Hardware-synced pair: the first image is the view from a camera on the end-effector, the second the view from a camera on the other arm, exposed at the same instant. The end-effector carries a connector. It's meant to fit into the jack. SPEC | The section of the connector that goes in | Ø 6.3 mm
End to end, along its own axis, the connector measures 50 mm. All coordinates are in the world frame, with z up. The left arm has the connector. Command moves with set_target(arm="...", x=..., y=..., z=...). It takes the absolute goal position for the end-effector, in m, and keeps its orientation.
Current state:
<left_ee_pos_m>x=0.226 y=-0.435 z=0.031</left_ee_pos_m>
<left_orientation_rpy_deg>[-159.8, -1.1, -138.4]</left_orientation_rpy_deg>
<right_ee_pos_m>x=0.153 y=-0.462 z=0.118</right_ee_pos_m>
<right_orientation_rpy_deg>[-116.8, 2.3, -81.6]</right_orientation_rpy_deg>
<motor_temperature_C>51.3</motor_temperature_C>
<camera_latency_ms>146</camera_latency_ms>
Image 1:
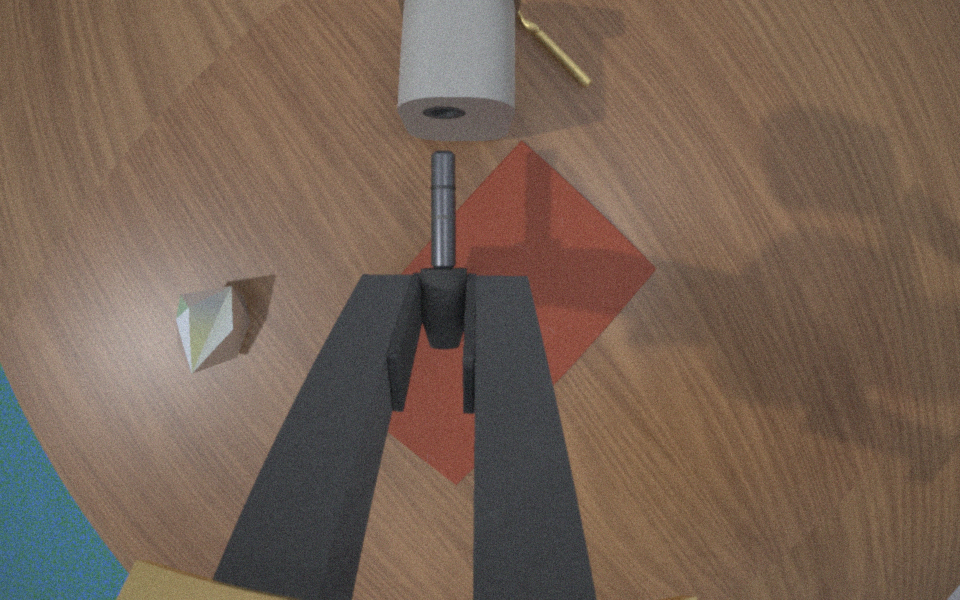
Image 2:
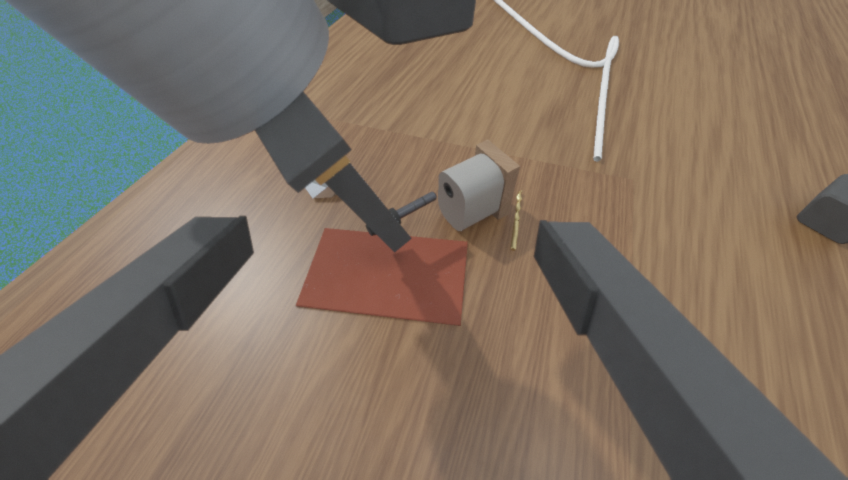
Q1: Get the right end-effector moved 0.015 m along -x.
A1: set_target(arm="right", x=0.138, y=-0.462, z=0.118)
